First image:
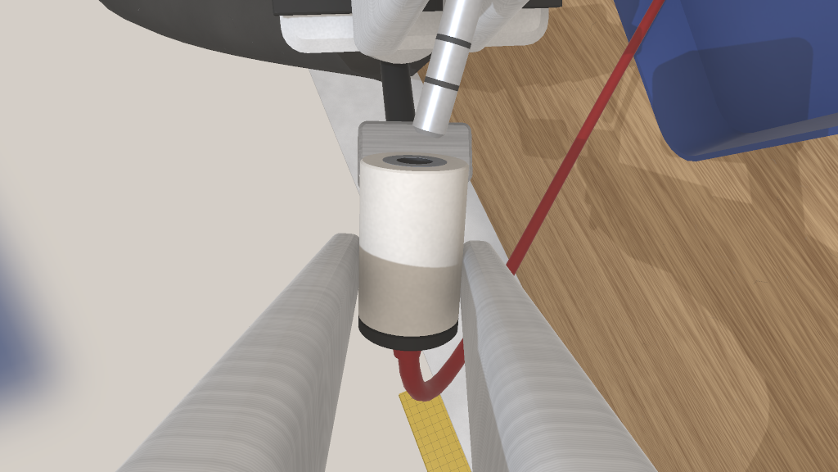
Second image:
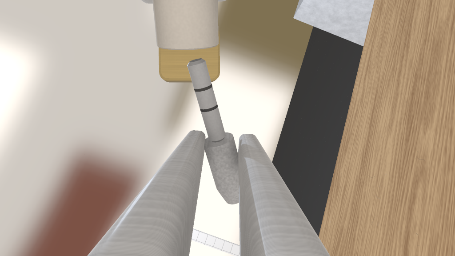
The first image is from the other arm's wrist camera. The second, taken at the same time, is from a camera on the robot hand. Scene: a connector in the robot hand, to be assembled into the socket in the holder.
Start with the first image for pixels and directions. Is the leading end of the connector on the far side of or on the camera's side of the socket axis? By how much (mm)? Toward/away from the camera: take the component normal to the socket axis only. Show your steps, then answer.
Leading end at (427, 134), socket at (414, 160)
Gap along the axis ≈ 4.8 mm
Pushed straight in, it lands at (426, 160)
Its miss has a component of 1.1 px away from the camera
Scale that way ≈ 0.96 px/mm
Offset = 1.1 / 0.96 = 1.1 mm
Answer: 1.1 mm to the far side
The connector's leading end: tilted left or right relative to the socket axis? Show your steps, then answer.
Leading end at (427, 134)
20 mm back along its center line: (458, 24)
If it were straight, that would be at (432, 19)
The difference has a component of 25.8 px right
At about 5.69 px/mm, that's 25.8 / 5.69 = 4.5 mm
Its tail end leans asin(4.5 / 20) = 13° that way, so its leading end points left
Answer: Left
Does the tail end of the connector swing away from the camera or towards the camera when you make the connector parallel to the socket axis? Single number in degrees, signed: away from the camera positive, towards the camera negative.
-2
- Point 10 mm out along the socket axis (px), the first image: (416, 106)
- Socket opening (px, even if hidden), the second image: (188, 45)
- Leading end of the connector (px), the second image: (195, 60)
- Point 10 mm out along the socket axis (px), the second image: (189, 75)
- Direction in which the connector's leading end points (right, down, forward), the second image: [-0.24, -0.90, -0.37]
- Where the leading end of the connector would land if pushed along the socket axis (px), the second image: (194, 45)
